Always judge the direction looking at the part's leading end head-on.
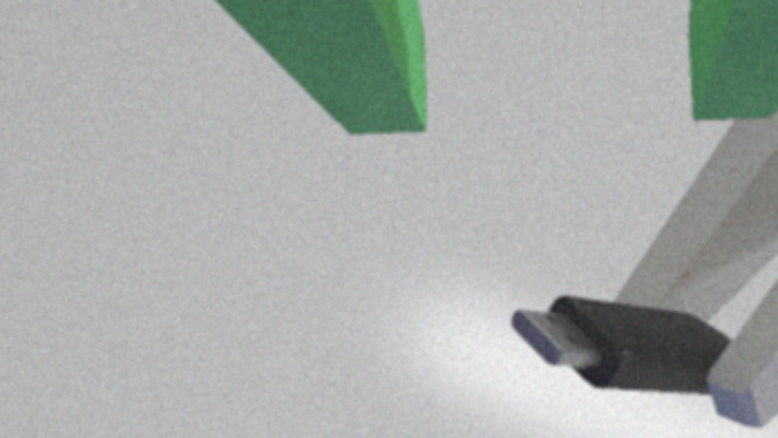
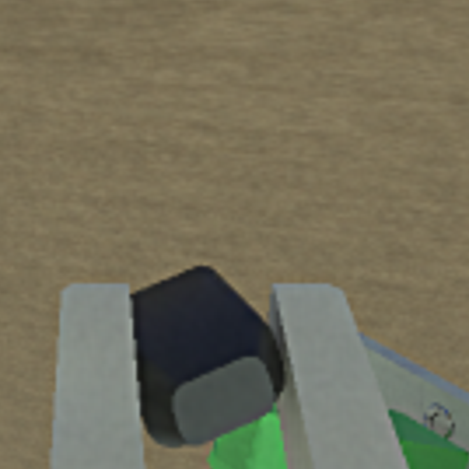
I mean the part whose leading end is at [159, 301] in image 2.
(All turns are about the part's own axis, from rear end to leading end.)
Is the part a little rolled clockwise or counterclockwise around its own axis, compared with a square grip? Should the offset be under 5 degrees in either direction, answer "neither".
Clockwise
